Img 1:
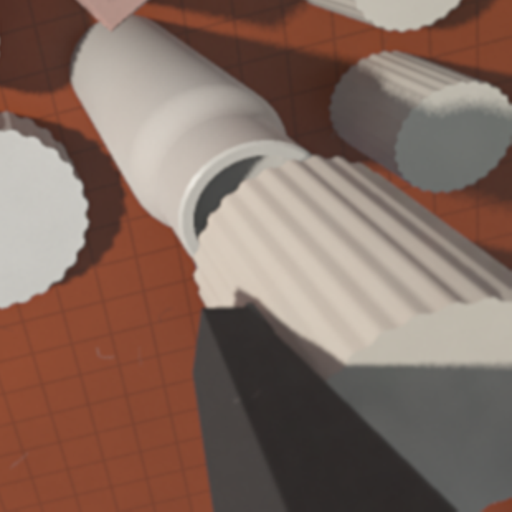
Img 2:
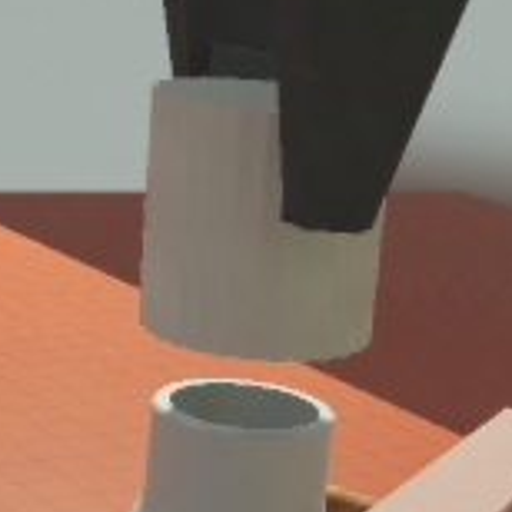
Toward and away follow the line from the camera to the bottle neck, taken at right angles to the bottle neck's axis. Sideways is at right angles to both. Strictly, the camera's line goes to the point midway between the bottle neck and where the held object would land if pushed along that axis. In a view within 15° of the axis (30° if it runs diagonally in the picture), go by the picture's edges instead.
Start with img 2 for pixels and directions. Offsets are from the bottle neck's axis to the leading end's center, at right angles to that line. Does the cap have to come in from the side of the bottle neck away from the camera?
No
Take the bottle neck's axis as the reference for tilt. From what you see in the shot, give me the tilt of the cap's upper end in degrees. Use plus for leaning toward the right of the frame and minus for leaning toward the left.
-1.6°
